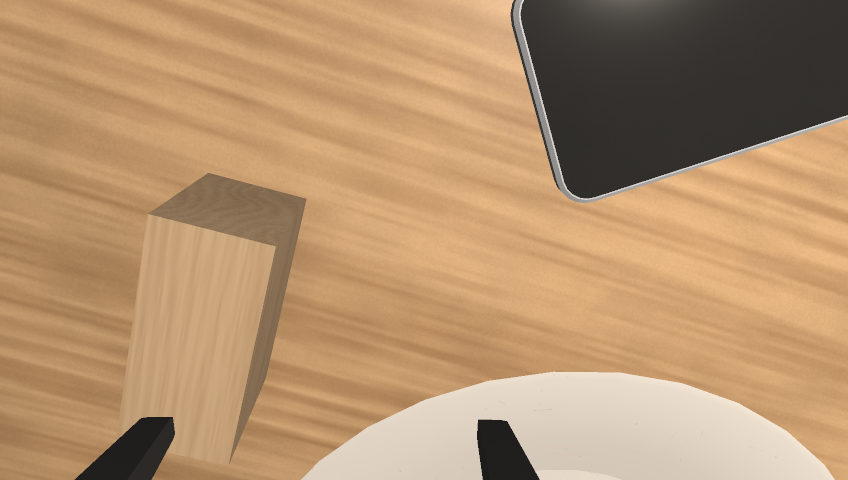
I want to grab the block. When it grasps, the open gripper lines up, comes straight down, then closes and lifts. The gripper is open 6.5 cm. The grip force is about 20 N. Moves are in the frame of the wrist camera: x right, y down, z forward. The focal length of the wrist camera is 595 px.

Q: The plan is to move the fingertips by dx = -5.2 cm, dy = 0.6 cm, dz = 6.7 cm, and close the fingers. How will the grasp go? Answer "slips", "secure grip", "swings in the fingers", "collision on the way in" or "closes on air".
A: secure grip
